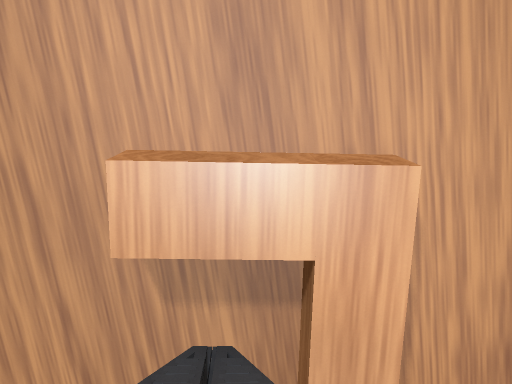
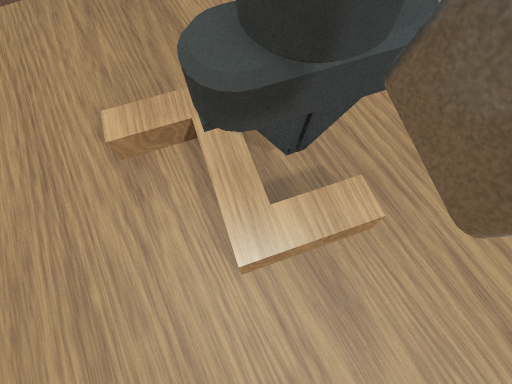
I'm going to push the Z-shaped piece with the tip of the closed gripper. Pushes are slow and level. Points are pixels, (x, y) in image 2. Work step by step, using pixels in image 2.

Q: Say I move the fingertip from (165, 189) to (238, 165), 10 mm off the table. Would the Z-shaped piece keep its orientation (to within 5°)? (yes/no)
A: Center of mass: (229, 166)
The line of the push goes through the center of mass.
That leaves almost no lever to turn it.
Answer: yes
